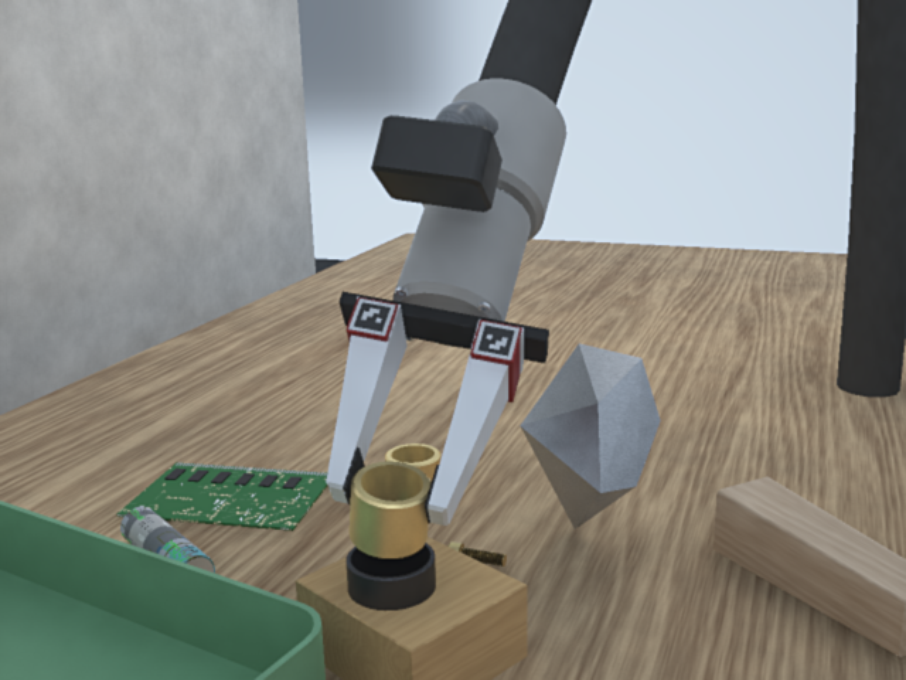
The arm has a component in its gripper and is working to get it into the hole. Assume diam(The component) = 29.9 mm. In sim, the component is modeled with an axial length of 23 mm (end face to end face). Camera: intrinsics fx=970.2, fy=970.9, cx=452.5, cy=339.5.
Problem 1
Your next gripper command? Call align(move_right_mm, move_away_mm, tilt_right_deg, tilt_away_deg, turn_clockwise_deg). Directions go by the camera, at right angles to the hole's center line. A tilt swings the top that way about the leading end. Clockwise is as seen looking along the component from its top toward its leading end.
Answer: align(0.4, -2.1, -6, 10, 0)
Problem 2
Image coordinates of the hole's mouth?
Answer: (390, 556)
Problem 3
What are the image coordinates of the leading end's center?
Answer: (388, 533)
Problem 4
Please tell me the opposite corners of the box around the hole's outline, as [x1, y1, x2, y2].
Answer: [350, 536, 430, 577]
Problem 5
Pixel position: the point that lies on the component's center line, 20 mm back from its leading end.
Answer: (391, 489)
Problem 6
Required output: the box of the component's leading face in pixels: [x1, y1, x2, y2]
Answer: [349, 509, 427, 558]
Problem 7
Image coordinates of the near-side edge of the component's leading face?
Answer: (388, 558)
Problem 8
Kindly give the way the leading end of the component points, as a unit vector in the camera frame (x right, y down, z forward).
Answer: [-0.09, 0.89, 0.44]
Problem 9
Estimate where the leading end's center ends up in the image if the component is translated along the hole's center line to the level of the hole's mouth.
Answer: (389, 553)
